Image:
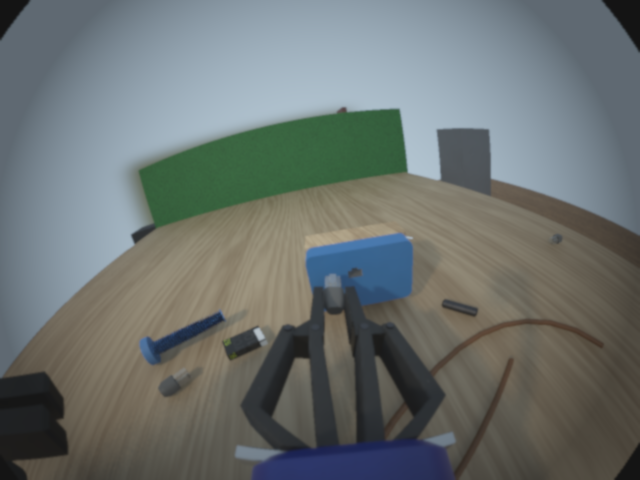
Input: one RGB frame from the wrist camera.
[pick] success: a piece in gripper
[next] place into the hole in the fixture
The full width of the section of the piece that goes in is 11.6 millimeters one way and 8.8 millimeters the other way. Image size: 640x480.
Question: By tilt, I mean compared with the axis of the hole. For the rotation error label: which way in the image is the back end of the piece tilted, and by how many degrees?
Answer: Left, 2°
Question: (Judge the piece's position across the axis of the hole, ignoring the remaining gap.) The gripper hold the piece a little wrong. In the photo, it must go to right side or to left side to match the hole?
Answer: Right side
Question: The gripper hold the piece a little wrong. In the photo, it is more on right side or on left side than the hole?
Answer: Left side
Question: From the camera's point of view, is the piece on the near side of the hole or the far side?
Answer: The near side.
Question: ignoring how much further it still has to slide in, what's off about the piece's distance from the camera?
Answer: it's too close
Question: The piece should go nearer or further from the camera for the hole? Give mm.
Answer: Further, 5.1 mm.
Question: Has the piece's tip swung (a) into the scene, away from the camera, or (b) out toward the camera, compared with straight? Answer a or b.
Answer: b
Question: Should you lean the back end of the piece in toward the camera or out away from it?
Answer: toward
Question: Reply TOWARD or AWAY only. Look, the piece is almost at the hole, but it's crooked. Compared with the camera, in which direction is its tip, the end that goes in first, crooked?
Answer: TOWARD
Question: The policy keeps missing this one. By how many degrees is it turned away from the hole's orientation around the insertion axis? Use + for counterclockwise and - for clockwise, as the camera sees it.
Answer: -10°
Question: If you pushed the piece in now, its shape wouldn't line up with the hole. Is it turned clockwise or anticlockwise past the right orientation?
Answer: It's turned clockwise past it.
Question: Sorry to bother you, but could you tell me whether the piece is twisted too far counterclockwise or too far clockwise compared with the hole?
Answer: Clockwise
